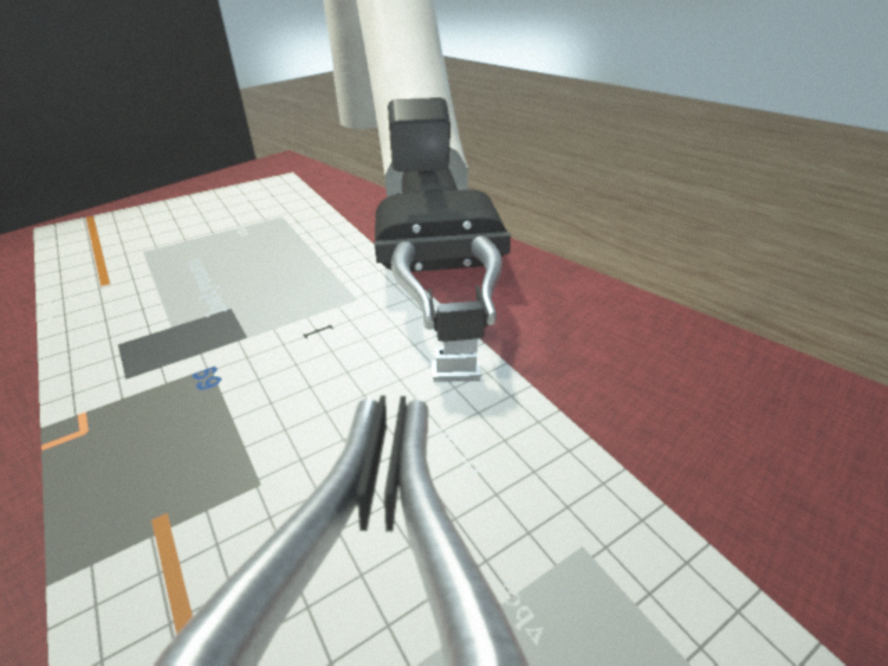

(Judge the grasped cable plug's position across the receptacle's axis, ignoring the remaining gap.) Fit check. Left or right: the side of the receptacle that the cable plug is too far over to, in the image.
Right

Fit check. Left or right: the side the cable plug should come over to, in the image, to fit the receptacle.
Left

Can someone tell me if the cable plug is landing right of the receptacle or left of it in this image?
It's landing right of it.

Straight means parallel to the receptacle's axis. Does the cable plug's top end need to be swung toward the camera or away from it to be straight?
The top end needs to be swung toward the camera.

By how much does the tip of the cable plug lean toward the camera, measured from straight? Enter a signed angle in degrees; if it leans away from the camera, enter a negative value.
4°

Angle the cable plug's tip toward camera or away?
away
